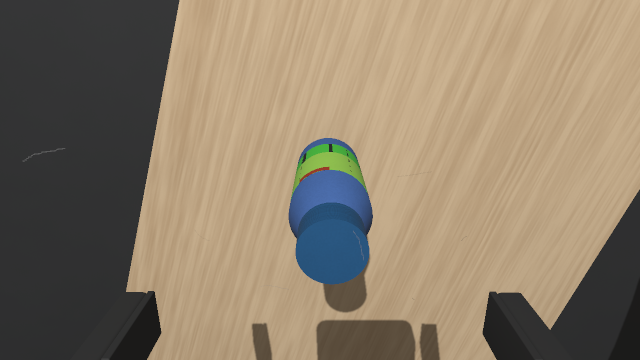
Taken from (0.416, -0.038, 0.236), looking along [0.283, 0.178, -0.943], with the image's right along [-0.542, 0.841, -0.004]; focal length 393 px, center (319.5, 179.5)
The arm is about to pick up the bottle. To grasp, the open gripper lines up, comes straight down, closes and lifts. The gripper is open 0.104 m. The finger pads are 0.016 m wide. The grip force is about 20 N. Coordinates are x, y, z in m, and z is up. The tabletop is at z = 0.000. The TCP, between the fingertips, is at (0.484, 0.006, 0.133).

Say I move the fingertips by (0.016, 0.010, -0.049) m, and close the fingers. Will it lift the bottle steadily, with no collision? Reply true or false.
false

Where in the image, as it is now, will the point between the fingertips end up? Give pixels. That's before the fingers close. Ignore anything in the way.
(322, 276)

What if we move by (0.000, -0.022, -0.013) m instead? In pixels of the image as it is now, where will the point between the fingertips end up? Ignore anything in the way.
(266, 258)

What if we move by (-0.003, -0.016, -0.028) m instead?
(291, 238)
